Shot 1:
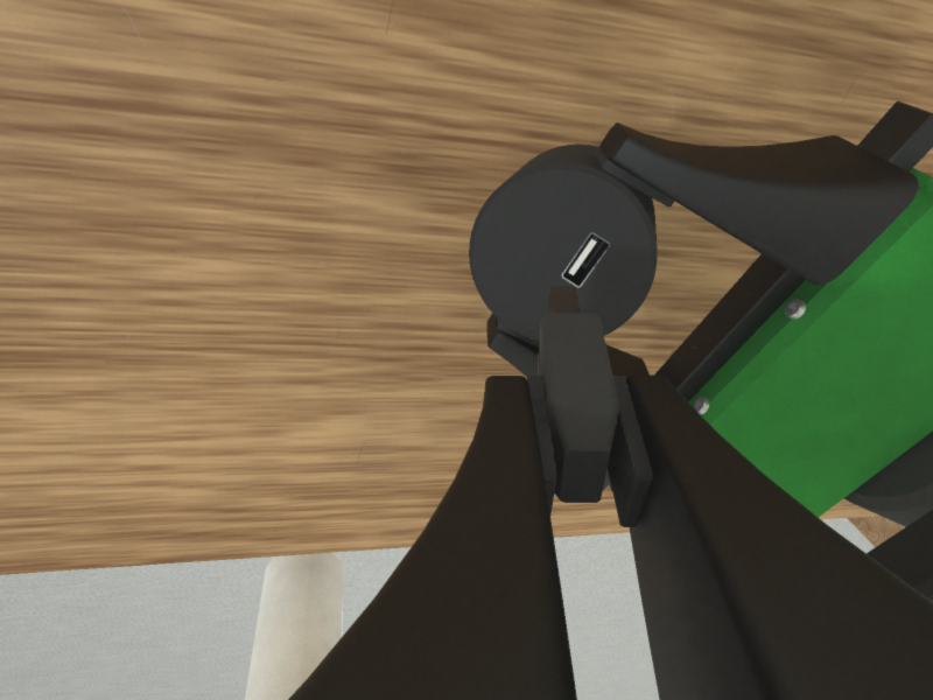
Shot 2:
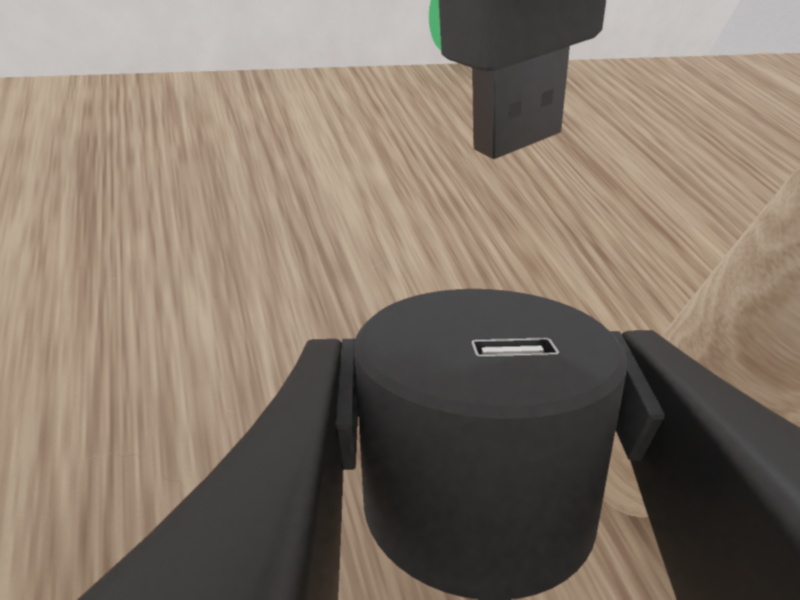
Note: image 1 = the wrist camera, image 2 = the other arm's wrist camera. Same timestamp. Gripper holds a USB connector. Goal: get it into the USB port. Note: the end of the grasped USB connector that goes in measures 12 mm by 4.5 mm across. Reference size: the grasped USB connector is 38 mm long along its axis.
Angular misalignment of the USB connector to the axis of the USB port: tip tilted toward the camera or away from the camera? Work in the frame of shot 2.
away
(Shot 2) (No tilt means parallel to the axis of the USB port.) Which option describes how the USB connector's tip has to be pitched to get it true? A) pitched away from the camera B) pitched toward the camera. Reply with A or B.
B
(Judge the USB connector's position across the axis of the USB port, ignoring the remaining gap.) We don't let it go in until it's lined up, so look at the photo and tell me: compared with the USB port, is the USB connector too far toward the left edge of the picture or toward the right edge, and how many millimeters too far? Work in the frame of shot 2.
Toward the left edge, 1.7 mm
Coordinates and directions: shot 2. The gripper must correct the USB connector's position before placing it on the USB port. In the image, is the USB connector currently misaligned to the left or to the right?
To the left
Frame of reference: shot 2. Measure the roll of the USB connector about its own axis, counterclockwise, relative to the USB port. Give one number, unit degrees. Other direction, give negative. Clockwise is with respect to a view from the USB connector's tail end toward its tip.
28
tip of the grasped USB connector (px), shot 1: [560, 312]
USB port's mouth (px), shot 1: [585, 260]
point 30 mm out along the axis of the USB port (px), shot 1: [570, 308]
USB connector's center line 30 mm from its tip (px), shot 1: [577, 434]
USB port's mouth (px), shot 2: [514, 347]
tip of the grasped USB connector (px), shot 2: [517, 141]
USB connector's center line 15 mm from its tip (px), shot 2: [522, 19]
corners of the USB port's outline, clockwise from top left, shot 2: [473, 341], [548, 339], [557, 353], [478, 355]
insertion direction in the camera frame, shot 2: [0.02, 0.92, 0.38]
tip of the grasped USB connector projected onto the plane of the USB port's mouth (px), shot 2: [503, 343]
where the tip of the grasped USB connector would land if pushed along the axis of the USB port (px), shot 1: [577, 262]
